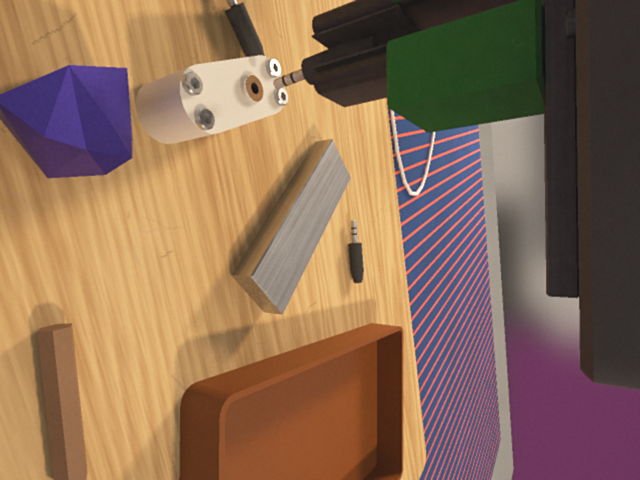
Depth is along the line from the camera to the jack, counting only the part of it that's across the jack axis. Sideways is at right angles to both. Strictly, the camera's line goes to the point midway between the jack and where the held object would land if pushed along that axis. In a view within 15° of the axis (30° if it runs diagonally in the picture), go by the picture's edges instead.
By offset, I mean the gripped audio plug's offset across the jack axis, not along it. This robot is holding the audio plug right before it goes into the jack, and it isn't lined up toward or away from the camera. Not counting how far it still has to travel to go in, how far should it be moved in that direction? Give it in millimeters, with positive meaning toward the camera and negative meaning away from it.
+1.6 mm

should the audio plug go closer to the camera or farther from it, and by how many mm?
closer to the camera, 1.6 mm

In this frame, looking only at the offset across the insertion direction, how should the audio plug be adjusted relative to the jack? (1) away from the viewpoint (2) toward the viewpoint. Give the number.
2

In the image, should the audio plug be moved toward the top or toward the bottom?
Top

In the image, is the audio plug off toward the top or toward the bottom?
Bottom

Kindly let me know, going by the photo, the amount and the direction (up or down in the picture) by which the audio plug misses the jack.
Down, 0.7 mm

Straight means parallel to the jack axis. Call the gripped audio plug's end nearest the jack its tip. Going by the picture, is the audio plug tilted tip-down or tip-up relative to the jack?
tip-down

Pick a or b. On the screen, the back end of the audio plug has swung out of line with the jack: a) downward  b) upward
b

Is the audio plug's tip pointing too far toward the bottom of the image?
Yes
